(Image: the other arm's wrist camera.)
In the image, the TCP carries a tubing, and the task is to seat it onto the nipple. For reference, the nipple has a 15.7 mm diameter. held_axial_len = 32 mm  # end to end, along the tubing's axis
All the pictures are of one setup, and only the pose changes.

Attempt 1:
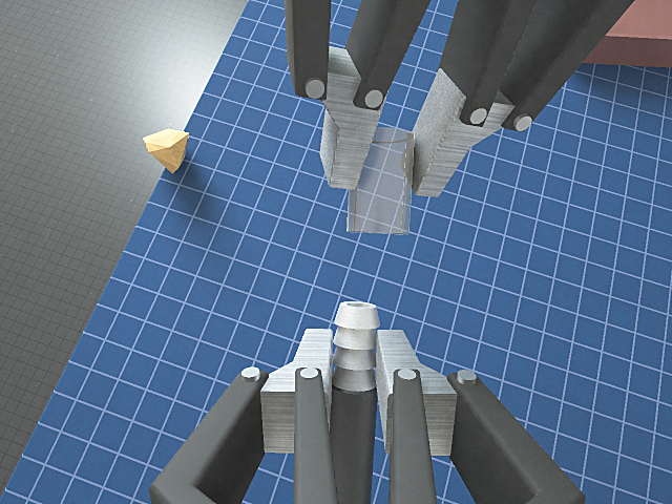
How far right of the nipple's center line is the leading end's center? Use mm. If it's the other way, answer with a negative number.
4.9
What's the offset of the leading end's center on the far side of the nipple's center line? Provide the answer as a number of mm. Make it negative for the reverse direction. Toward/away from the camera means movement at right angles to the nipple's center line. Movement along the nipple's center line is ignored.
-0.5
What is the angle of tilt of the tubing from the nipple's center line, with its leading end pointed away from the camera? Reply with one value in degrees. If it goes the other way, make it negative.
0
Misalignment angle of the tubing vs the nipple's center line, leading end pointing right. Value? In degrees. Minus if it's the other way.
1
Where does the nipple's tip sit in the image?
(358, 304)
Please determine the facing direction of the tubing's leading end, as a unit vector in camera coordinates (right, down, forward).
[-0.05, 1.00, 0.05]

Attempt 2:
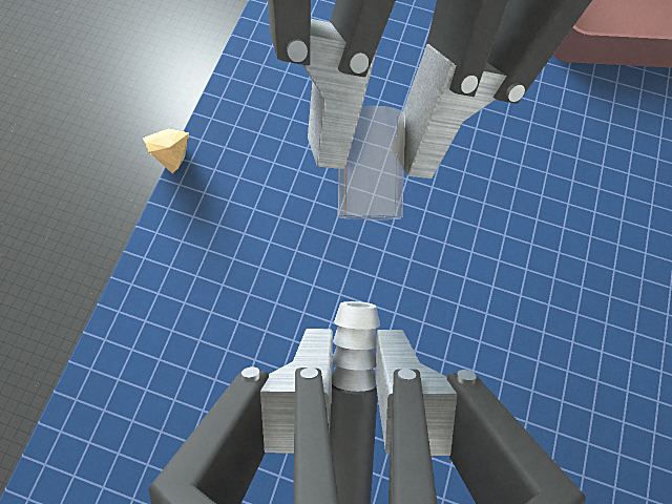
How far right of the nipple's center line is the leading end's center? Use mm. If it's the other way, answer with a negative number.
2.0
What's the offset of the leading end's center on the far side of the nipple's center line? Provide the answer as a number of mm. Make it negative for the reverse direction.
-5.5
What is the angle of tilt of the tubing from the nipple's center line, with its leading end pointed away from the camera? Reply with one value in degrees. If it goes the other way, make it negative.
-1
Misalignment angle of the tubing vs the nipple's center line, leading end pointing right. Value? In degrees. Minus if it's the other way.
2
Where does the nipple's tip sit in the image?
(358, 304)
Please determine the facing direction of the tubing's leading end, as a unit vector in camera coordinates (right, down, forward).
[-0.02, 1.00, 0.04]

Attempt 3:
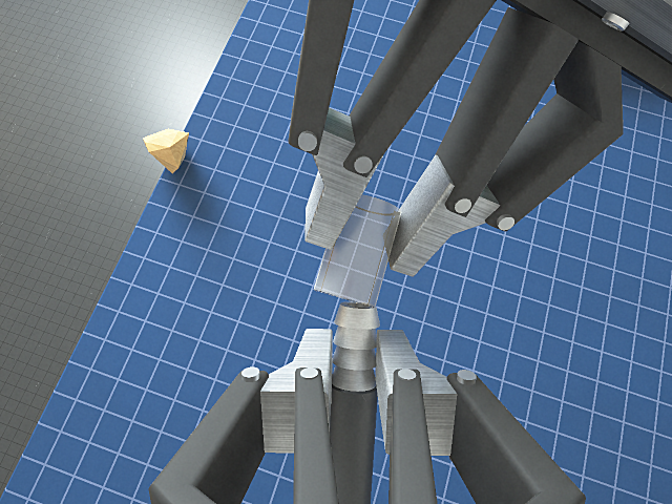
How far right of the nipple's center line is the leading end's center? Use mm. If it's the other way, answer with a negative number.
-4.8
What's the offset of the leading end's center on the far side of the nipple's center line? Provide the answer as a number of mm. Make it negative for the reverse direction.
-7.2
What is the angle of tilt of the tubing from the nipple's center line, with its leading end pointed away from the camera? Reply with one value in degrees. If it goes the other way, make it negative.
-10
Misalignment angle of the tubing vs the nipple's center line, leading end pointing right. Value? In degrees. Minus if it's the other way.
-12
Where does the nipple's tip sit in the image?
(358, 304)
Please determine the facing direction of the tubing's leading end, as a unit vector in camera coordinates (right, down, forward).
[-0.28, 0.95, -0.10]

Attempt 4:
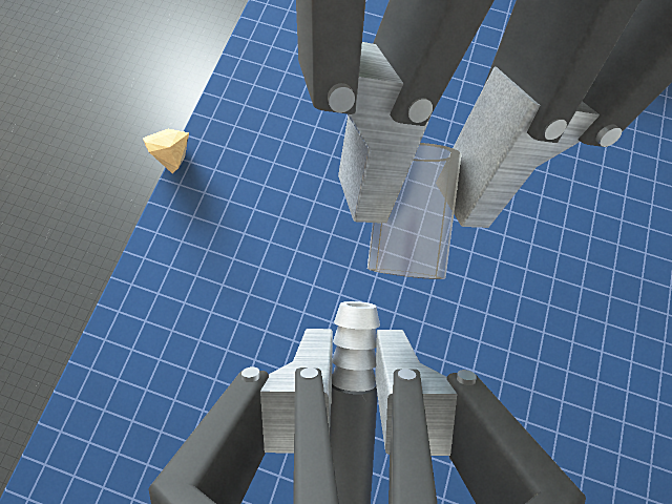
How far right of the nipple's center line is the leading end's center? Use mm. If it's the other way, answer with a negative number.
13.4
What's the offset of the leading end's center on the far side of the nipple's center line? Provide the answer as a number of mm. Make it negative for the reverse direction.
-26.4
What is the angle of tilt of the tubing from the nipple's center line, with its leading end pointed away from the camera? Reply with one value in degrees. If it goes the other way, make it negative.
-1
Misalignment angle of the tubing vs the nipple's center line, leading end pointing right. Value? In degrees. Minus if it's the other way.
-3
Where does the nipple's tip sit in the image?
(358, 304)
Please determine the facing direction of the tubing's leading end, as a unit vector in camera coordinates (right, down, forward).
[-0.11, 0.99, 0.05]
